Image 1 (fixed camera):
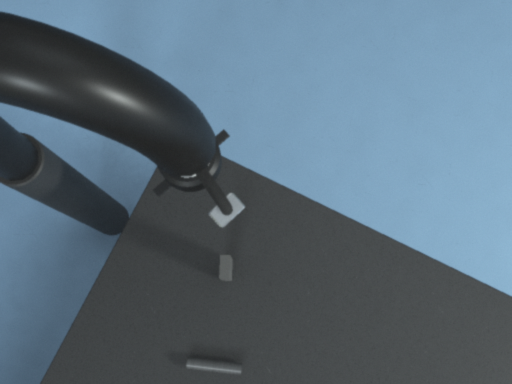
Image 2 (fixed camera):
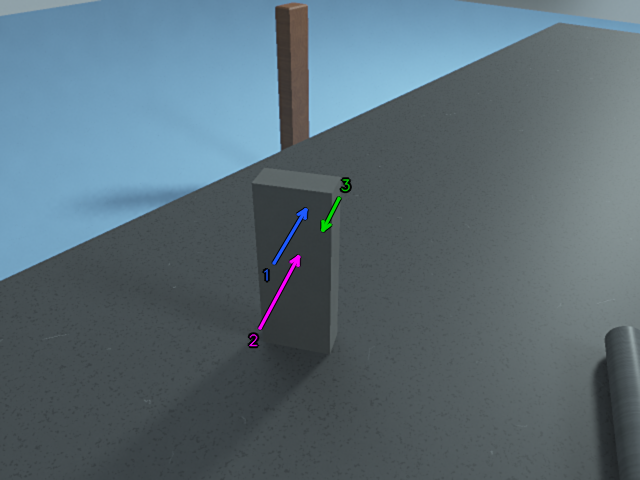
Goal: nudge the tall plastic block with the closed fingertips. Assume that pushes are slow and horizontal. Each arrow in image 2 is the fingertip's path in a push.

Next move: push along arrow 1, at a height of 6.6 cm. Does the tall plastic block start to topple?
Yes.
